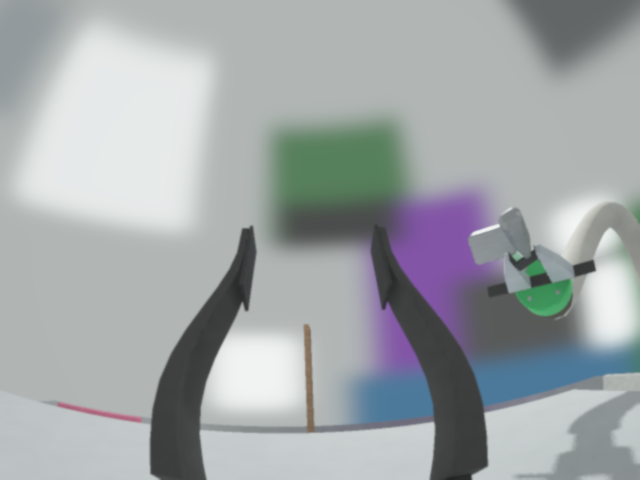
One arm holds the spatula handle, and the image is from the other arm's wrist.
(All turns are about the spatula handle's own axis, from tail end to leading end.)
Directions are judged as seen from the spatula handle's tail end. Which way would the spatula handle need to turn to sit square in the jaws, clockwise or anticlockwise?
Anticlockwise
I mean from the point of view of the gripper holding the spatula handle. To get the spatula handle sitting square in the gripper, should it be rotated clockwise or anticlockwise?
Anticlockwise
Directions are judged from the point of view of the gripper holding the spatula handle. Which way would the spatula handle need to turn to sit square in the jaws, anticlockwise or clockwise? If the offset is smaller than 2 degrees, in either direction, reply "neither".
Anticlockwise
